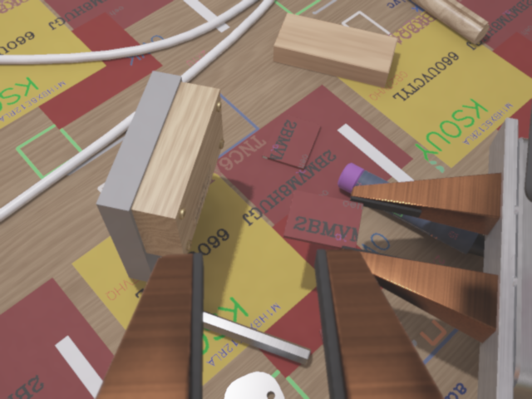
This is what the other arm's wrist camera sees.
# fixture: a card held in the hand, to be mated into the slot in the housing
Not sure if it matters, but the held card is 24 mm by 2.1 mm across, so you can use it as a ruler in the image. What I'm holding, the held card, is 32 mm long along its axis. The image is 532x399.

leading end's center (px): (288, 213)
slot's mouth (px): (203, 195)
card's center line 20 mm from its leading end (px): (332, 222)
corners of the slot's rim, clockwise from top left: (210, 172), (211, 175), (196, 220), (196, 217)
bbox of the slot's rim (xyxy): [196, 172, 211, 220]
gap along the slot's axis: 39.5 mm
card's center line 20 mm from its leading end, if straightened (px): (332, 222)
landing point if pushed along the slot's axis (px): (203, 195)
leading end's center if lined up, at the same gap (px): (288, 213)

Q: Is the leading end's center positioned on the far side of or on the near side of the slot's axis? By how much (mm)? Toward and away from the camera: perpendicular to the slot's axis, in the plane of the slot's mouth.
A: Unclear from this view: somewhere between 7.0 mm to the near side and 4.0 mm to the far side. A closer look or another angle would help.

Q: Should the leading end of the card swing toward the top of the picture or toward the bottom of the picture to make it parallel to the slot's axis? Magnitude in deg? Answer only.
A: 0°
